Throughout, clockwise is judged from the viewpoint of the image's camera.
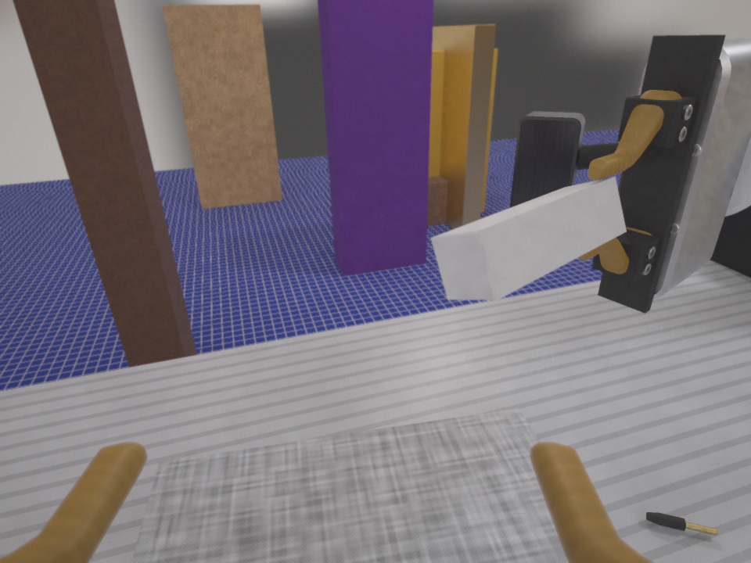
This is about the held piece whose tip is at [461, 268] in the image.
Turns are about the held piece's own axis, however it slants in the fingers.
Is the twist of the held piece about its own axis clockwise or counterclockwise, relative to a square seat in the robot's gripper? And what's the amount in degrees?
Counterclockwise, 23°
